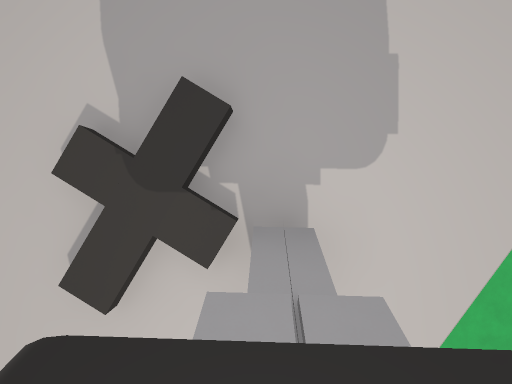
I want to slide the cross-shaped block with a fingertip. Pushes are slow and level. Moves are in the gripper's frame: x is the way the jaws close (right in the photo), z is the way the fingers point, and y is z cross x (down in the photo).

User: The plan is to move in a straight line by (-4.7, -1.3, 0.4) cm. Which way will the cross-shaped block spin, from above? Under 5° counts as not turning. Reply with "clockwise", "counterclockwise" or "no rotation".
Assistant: no rotation

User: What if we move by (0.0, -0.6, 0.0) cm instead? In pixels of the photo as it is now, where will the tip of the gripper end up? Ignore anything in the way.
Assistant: (283, 235)
